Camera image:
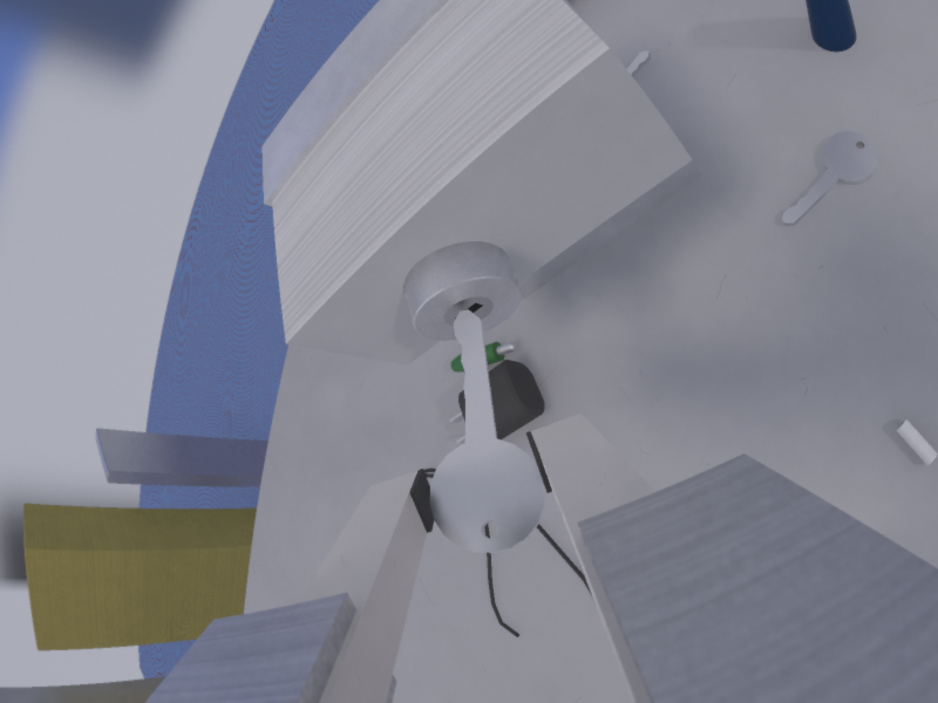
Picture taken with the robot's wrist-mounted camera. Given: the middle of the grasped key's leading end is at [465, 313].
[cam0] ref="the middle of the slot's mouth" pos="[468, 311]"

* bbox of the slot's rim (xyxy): [454, 302, 483, 321]
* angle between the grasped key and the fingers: 62°
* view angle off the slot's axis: 61°
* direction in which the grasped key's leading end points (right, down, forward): [-0.11, -0.92, 0.37]
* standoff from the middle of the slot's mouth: 1.5 mm
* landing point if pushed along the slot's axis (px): [463, 308]

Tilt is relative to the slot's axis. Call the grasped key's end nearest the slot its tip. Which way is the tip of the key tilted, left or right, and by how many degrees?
Right, 10 degrees

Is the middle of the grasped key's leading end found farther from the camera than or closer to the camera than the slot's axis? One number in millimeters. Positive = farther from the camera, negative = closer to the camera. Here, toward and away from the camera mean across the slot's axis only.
-2.8

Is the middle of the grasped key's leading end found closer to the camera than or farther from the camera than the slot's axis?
closer

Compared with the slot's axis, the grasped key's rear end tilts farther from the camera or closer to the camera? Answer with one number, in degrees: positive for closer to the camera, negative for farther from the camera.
-1

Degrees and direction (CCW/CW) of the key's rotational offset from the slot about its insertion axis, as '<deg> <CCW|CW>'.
32 CW
